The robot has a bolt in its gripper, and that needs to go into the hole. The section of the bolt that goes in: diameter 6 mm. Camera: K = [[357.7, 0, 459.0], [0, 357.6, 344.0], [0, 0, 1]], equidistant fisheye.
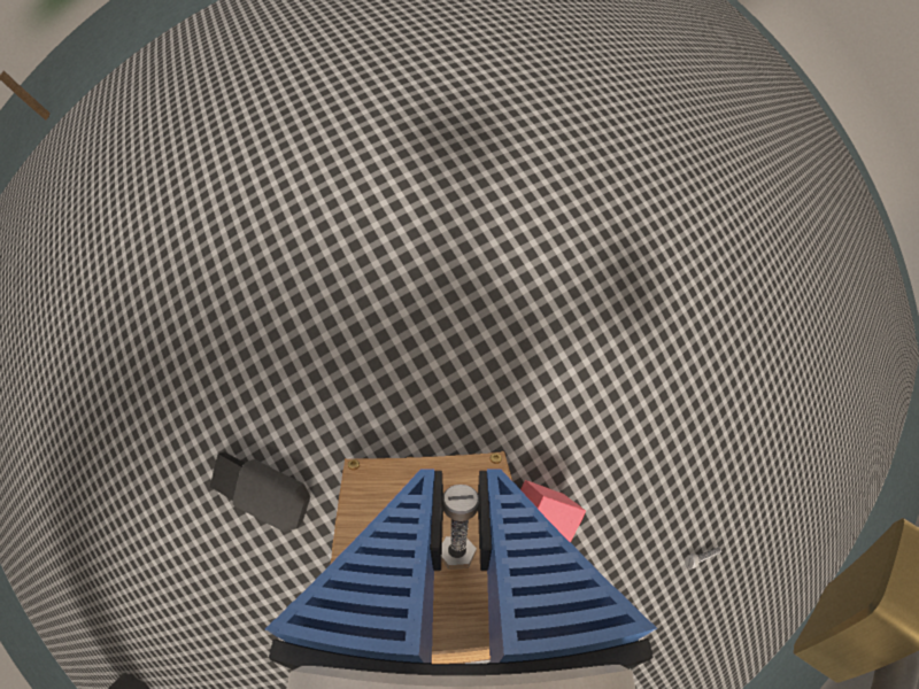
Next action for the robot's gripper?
It's lined up and straight, so guide it straight in.

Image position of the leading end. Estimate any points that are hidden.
[458, 544]

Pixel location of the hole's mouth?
[457, 550]

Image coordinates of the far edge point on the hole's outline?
[457, 542]

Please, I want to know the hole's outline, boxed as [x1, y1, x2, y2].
[447, 542, 466, 558]

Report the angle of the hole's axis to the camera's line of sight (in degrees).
26.6°

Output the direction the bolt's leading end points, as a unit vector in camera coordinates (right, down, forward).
[-0.03, 0.86, 0.51]

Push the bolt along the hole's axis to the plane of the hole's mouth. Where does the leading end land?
[458, 551]

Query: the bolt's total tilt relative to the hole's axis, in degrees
0.1°
